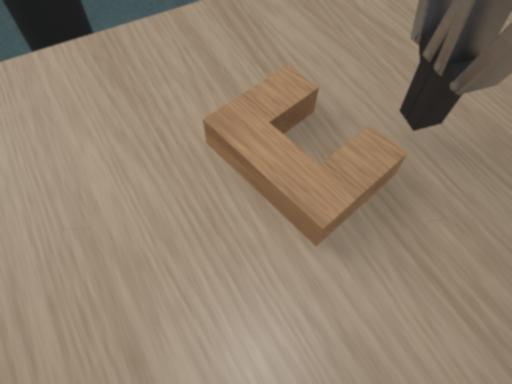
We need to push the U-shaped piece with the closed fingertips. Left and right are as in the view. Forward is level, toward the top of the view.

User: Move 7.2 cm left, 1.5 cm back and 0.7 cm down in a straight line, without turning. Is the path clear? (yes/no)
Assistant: no
